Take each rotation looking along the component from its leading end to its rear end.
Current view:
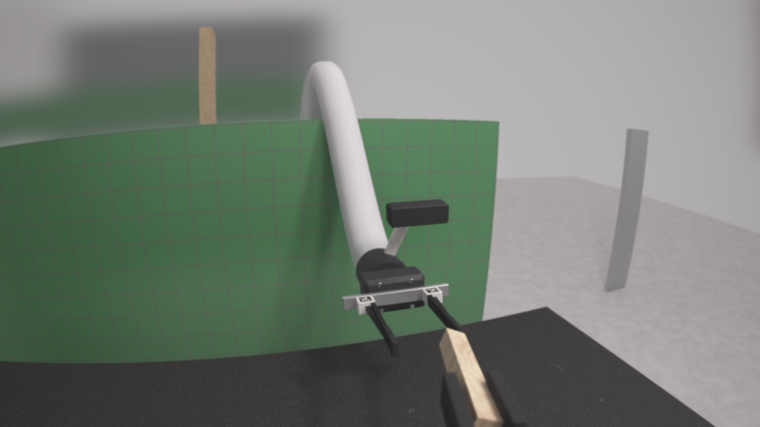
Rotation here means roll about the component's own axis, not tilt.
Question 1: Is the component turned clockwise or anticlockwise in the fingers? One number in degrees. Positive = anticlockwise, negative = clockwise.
+19

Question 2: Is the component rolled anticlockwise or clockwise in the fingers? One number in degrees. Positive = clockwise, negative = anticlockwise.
-19
